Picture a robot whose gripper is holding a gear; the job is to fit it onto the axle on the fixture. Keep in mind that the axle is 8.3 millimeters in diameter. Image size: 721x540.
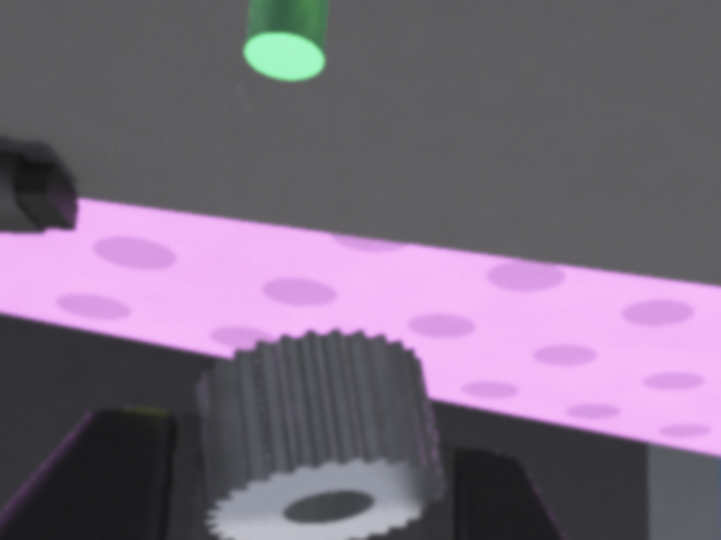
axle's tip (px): (284, 57)
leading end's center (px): (311, 384)
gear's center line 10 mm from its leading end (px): (325, 478)
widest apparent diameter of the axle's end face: 78 px
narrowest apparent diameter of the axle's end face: 44 px
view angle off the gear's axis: 64°
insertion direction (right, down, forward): [0.02, -0.95, 0.30]
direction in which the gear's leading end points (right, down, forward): [-0.19, -0.89, 0.42]
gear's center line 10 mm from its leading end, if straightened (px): (303, 484)
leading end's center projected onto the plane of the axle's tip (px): (336, 62)

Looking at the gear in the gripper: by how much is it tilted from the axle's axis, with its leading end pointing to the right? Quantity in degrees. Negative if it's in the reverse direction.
-11

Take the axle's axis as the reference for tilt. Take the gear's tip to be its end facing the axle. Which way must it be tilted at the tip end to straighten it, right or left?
right

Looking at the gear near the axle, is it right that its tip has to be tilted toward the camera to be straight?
Yes

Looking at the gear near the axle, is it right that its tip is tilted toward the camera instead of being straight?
No
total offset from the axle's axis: 0.0056 m
